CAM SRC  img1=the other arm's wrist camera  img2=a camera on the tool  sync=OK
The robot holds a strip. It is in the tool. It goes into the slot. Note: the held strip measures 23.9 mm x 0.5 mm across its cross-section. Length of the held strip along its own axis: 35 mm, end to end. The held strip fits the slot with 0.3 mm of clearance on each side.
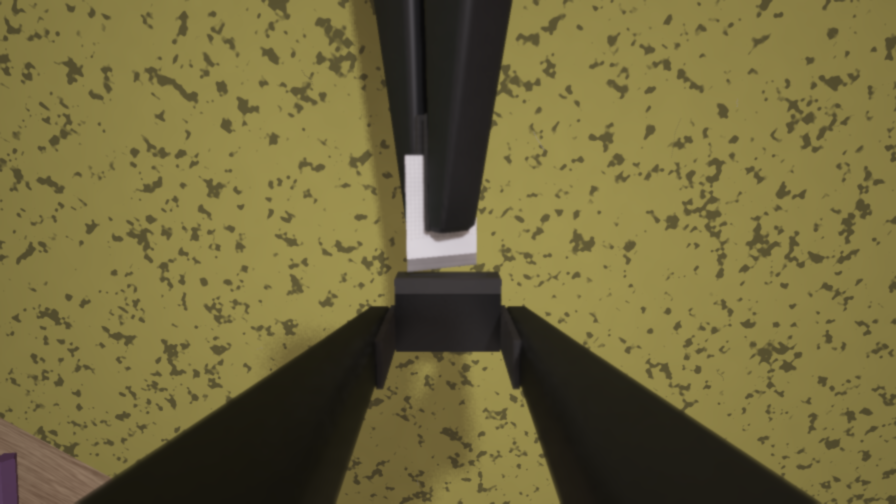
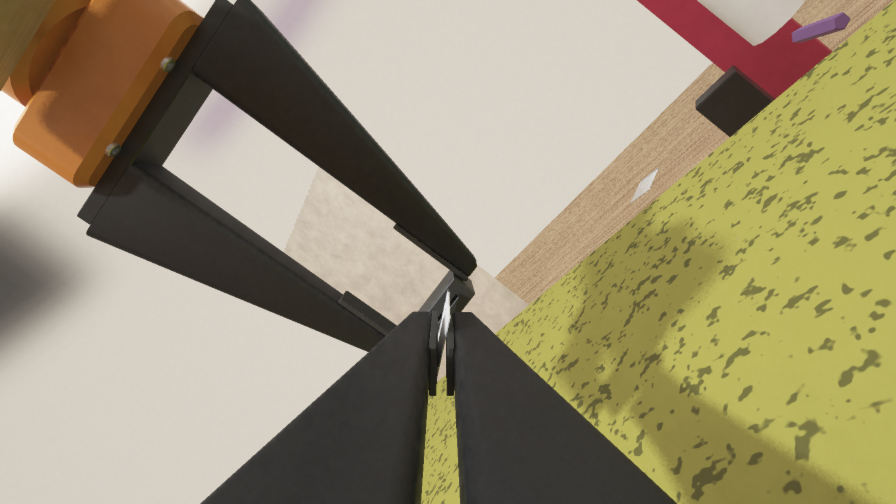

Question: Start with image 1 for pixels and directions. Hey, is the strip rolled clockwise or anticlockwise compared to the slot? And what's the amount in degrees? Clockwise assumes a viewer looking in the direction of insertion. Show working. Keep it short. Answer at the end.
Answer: Across its leading end, its midline runs from (408, 271) to (474, 264)
Matched to the slot, that would run from (406, 267) to (478, 267)
So it's rolled about 25° anticlockwise
Answer: Anticlockwise, 25°

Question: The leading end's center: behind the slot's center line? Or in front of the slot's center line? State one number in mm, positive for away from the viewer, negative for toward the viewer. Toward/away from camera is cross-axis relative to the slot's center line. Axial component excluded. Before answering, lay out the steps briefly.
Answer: Image 1: leading end at (442, 267), slot at (447, 274)
Image 2: leading end at (441, 321), slot at (436, 322)
Let g be the gap along the axis, d the offset away from image 1's camera, and s the offset to the right in image 1
s ≈ -1.6 mm
In image 1 it looks 2.1 mm out along the axis: 0.97 g + 0.24 d = 2.1
In image 2 it looks 1.7 mm across the axis (right is positive): 0.83 d - 0.56 s = 1.7
Solving: g = 1.9 mm, d = 1.0 mm
Answer: 1.0

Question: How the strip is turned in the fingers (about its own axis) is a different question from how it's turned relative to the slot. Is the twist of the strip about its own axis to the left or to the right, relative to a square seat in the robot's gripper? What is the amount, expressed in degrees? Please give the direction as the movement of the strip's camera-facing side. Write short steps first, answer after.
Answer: Across its leading end, its midline runs from (408, 271) to (474, 264)
Square in the fingers, that would run from (412, 273) to (470, 263)
So it's rolled about 11° to the left
Answer: Left, 11°
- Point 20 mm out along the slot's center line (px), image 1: (447, 211)
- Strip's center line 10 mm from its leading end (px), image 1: (442, 236)
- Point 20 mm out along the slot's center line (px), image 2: (435, 341)
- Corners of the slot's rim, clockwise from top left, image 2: (456, 294), (458, 296), (417, 349), (415, 347)
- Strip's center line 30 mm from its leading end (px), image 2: (441, 352)
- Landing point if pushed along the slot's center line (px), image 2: (441, 320)
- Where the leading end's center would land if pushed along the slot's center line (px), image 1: (442, 274)
